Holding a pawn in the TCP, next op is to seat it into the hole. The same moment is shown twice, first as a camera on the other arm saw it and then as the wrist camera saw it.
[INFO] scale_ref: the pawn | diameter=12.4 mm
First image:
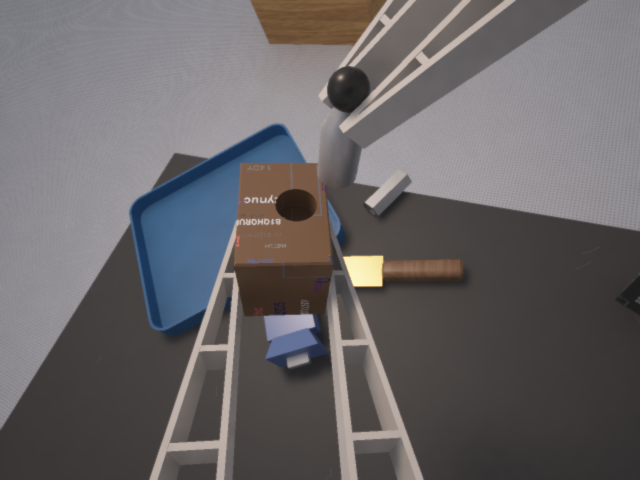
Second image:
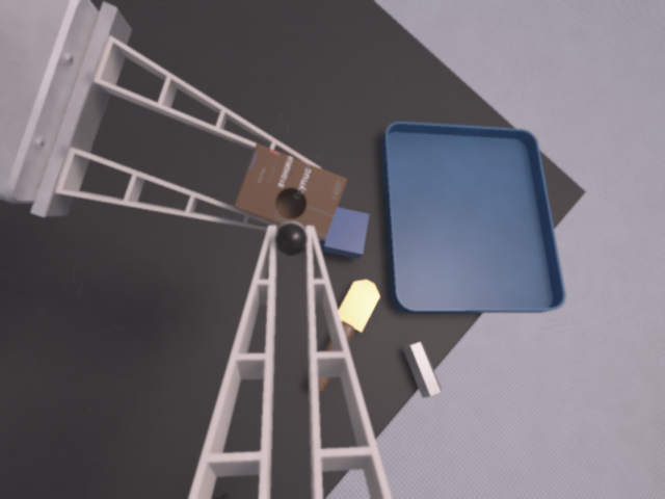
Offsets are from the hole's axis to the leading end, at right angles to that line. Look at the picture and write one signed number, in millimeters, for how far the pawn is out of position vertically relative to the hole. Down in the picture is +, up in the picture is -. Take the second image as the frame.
+13.6 mm
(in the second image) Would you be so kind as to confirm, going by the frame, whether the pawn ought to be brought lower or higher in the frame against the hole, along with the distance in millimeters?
Higher, 13.6 mm
